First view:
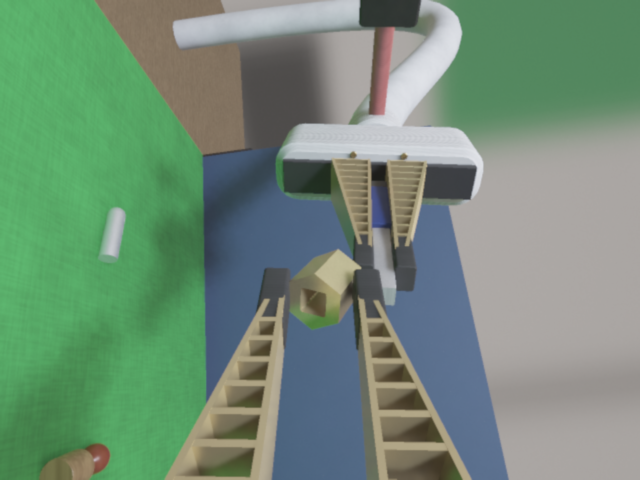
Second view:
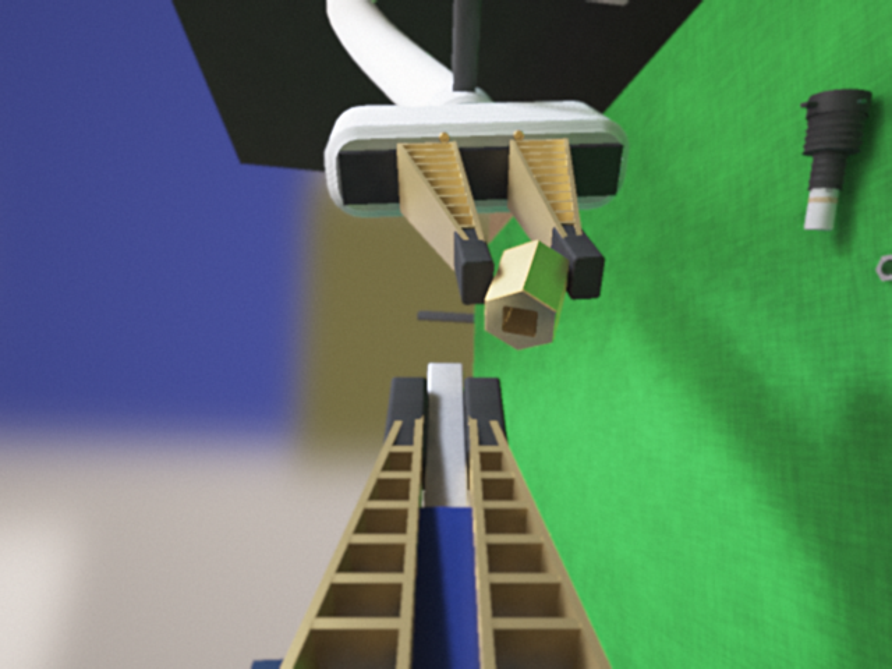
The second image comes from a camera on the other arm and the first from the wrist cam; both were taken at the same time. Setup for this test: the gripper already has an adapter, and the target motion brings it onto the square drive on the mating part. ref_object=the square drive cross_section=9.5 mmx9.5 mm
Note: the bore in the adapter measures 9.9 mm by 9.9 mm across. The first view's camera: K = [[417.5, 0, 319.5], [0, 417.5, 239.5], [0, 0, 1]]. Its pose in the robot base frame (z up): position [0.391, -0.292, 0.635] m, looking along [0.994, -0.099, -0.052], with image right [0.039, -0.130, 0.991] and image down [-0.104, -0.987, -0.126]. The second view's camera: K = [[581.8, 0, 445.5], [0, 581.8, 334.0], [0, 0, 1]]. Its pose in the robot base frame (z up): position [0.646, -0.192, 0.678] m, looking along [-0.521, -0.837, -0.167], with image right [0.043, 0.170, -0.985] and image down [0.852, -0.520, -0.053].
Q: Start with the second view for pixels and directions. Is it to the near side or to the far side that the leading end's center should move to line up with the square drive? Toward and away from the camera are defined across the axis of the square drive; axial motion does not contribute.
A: Far side
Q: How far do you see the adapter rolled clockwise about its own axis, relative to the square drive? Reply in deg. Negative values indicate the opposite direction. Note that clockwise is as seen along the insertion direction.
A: 0.5
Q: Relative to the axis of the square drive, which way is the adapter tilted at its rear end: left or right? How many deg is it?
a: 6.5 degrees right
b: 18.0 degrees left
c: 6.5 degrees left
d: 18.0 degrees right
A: d
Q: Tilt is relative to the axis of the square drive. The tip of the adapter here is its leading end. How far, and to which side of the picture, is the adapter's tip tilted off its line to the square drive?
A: 18.0° to the left
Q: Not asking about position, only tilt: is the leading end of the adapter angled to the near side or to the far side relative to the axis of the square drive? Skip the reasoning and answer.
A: Far side
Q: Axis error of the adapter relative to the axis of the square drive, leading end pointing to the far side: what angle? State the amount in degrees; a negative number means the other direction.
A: 7.8
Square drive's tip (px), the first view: [384, 296]
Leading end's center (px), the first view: [336, 274]
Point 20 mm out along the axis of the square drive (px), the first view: [386, 328]
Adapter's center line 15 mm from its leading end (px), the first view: [323, 291]
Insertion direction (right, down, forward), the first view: [0.09, -0.51, 0.85]
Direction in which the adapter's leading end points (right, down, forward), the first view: [0.38, -0.33, 0.86]
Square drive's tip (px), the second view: [446, 377]
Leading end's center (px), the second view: [519, 321]
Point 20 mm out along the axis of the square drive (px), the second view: [446, 338]
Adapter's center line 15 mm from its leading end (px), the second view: [529, 289]
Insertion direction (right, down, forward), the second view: [0.00, 0.55, -0.83]
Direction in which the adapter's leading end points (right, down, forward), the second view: [-0.29, 0.65, -0.70]
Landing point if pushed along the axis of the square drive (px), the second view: [522, 334]
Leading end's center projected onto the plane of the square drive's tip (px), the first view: [337, 265]
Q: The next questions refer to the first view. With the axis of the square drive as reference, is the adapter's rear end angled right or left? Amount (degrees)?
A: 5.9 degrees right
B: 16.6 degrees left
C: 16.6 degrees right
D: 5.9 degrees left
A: B
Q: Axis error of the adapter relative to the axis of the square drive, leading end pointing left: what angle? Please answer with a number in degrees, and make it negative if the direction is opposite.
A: -16.6
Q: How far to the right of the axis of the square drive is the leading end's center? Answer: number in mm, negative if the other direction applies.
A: -20
